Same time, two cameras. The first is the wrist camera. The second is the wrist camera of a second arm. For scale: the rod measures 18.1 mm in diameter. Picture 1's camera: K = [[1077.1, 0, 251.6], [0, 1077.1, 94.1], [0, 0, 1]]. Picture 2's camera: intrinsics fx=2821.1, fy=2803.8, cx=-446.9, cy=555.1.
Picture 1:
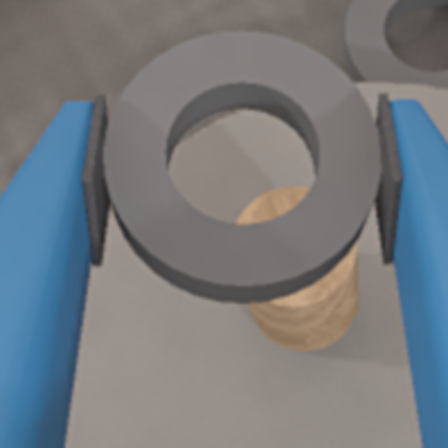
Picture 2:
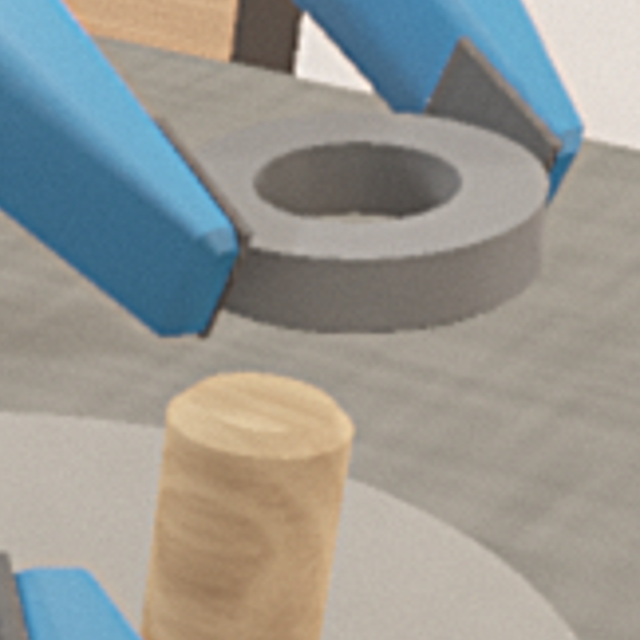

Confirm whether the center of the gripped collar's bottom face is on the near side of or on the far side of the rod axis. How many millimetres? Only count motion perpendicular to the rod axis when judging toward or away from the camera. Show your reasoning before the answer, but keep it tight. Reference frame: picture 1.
Picture 1: bottom at (241, 175), rod at (292, 240)
Picture 2: bottom at (353, 255), rod at (262, 401)
Let g be the gap along the axis, d the offset away from picture 1's camera, and s the offset to the right in picture 1
s ≈ -4.6 mm
In picture 1 it looks 9.6 mm out along the axis: 0.33 g + 0.94 d + 0.04 s = 9.6
In picture 2 it looks 15.0 mm out along the axis: 0.92 g - 0.24 d - 0.31 s = 15.0
Solving: g = 16.0 mm, d = 4.8 mm
Answer: far side, 4.8 mm
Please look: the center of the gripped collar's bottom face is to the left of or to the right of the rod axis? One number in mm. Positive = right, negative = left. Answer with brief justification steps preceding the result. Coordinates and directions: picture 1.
Bottom at (241, 175), rod at (292, 240)
Gap along the axis ≈ 16.0 mm
Pushed straight on, it lands at (253, 217)
Its miss has a component of 32.5 px left
Scale that way ≈ 6.99 px/mm
Offset = 32.5 / 6.99 = 4.6 mm
Answer: -4.6
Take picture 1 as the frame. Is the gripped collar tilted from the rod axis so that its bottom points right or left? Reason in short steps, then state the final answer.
Bottom at (241, 175)
10 mm back along its center line: (243, 143)
If it were straight, that would be at (232, 144)
The difference has a component of 10.6 px right
At about 8.17 px/mm, that's 10.6 / 8.17 = 1.3 mm
Its top leans asin(1.3 / 10) = 7° that way, so its bottom points left
Answer: left
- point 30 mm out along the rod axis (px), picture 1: (275, 156)
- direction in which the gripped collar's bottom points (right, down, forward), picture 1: [-0.03, 0.45, 0.89]
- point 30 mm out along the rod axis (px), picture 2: (302, 113)
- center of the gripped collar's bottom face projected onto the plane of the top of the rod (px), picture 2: (330, 406)
